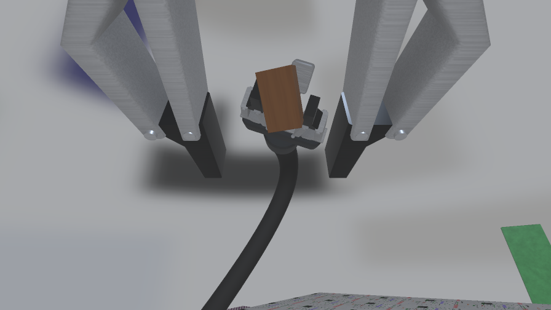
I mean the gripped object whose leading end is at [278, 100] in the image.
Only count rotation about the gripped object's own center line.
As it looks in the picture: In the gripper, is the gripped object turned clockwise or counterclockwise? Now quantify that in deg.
Counterclockwise, 27°
